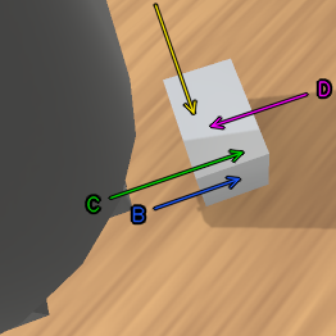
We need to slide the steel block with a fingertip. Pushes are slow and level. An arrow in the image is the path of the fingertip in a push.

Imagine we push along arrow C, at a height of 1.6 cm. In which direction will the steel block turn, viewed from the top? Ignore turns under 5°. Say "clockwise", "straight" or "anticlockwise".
anticlockwise
